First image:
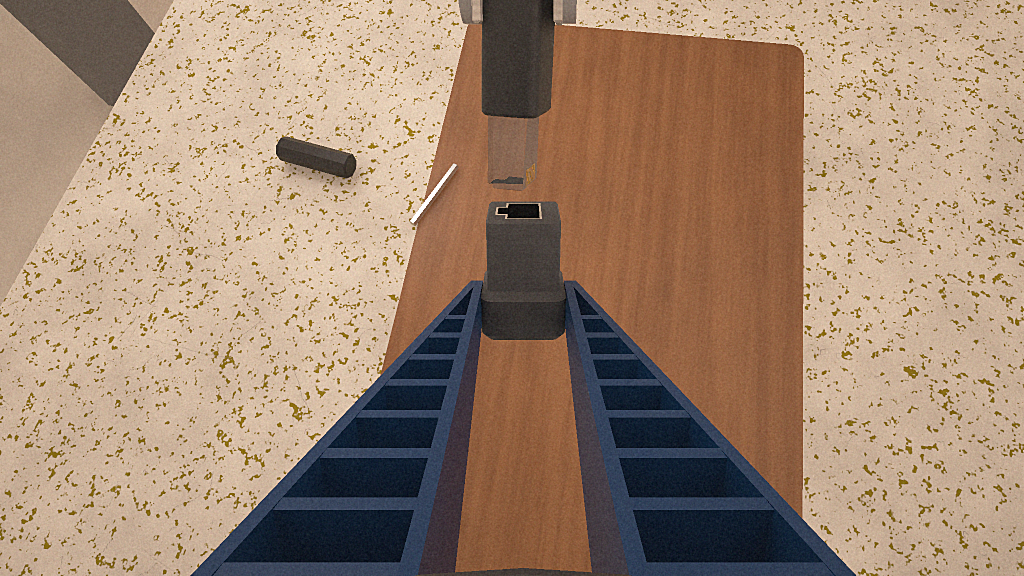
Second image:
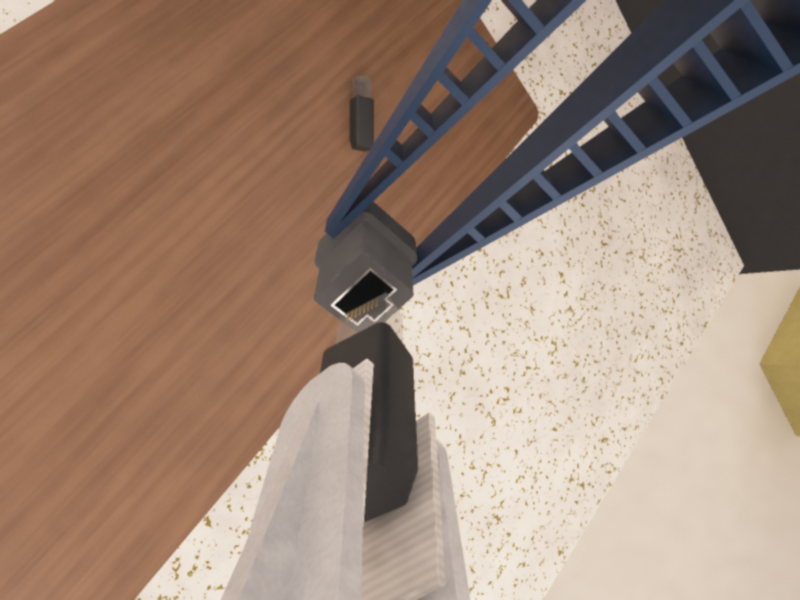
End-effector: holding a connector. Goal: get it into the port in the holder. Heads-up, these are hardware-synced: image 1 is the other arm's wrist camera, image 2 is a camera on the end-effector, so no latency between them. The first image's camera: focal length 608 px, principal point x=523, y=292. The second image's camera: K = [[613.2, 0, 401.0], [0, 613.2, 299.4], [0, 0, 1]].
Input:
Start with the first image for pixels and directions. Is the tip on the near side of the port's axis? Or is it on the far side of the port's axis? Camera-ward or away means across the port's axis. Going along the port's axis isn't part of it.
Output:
Near side

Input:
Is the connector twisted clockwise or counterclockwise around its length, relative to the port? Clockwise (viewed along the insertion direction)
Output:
Clockwise

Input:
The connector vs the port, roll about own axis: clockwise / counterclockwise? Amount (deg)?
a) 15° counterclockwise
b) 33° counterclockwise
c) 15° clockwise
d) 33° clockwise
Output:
c

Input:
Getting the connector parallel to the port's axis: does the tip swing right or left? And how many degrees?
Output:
Right, 2°

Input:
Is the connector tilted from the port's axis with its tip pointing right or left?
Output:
Left

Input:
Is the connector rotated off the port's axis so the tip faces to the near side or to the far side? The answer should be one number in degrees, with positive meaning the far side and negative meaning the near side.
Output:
1

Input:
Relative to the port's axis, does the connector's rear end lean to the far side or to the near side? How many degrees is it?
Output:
Near side, 1°
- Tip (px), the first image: x=515, y=183
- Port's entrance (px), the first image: x=523, y=210
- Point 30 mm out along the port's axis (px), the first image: x=523, y=67
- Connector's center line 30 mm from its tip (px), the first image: x=519, y=33
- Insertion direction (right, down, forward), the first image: [0.00, 0.91, 0.40]
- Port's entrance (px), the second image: x=363, y=297
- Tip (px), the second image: x=371, y=315
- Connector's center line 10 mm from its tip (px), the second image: x=369, y=342
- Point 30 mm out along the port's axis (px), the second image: x=358, y=384
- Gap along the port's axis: 6.3 mm
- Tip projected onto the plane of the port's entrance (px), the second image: x=371, y=300
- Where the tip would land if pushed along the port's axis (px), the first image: x=515, y=211

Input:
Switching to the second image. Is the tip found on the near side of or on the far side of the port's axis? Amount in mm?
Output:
Far side, 0.7 mm

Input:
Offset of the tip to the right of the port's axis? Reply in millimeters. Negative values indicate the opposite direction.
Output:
1.8

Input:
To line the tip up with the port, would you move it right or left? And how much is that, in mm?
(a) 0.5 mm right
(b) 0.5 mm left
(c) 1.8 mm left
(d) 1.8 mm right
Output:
c
